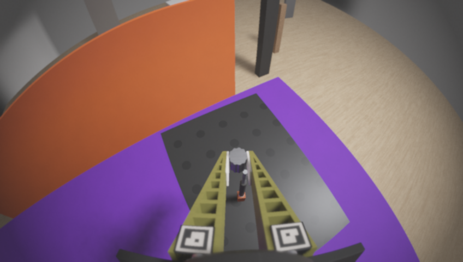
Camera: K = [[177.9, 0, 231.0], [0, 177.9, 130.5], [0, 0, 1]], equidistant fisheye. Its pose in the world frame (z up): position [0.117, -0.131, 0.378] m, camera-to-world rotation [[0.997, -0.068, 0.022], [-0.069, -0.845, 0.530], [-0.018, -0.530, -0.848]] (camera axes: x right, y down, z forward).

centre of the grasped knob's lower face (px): (237, 165)
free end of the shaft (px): (245, 171)
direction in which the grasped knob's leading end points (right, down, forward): [0.02, 0.53, 0.85]
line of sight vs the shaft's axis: 19°
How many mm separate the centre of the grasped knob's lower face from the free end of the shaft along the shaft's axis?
Hard to tell from this far: probably 13 to 34 mm. A closer look would settle it.
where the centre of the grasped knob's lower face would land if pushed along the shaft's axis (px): (237, 170)
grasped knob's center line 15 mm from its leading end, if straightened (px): (238, 159)
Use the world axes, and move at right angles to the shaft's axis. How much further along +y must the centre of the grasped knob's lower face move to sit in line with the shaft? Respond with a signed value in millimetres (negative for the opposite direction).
-1.7
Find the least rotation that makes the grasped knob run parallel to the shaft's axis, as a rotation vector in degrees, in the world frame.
[0, 0, 0]
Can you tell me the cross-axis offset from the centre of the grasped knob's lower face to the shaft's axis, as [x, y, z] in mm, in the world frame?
[8.5, -1.7, 0.0]
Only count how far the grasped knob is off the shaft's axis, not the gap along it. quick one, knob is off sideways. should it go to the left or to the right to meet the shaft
to the right
